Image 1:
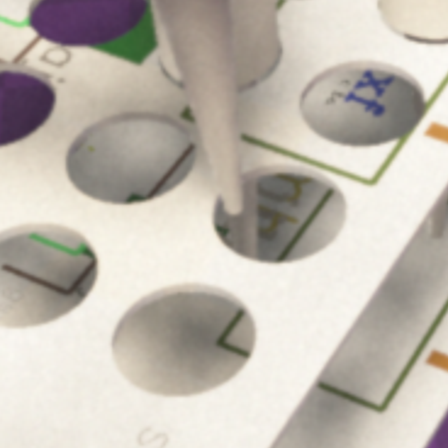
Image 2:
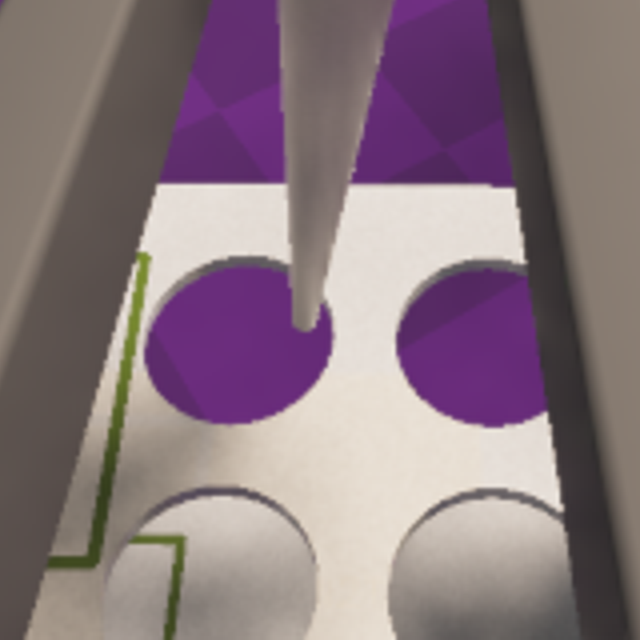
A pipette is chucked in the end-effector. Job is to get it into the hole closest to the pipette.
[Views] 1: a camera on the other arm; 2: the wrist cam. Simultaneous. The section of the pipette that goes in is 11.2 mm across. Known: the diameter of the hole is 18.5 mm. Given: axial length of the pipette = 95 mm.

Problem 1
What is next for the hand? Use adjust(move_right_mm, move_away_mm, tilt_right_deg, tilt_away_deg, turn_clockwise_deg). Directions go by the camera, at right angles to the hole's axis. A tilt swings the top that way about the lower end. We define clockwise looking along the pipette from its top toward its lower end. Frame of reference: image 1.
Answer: adjust(5.9, 4.0, 2, 5, 0)
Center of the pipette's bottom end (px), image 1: (234, 207)
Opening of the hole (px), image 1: (279, 212)
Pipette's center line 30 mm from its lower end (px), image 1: (203, 50)
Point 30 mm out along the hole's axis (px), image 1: (262, 47)
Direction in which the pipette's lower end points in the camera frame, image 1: [0.04, 0.63, 0.77]
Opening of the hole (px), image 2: (239, 336)
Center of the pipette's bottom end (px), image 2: (304, 320)
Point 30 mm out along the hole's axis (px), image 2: (222, 127)
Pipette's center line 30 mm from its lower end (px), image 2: (325, 99)
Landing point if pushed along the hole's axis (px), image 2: (306, 360)
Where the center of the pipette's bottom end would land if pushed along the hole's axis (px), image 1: (238, 239)
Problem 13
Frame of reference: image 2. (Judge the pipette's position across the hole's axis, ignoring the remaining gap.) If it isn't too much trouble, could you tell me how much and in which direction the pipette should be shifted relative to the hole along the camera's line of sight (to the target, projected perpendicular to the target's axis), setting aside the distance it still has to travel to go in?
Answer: 3 mm away from the camera
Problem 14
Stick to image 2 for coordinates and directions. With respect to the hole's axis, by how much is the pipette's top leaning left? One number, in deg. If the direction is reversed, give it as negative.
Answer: -5
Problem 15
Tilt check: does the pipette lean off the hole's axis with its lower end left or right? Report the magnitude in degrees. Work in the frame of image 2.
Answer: Left, 5°
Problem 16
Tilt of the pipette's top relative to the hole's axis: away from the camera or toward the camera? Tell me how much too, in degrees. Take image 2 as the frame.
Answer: 0°
